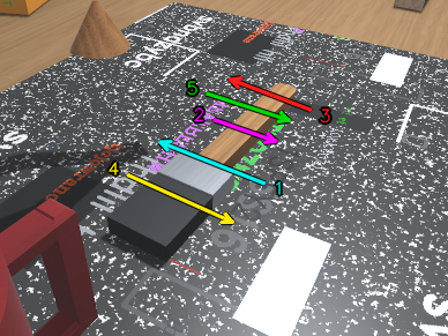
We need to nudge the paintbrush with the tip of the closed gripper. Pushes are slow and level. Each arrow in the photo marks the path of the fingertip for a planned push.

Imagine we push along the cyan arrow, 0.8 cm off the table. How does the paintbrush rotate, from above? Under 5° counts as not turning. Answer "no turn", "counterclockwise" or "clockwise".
clockwise
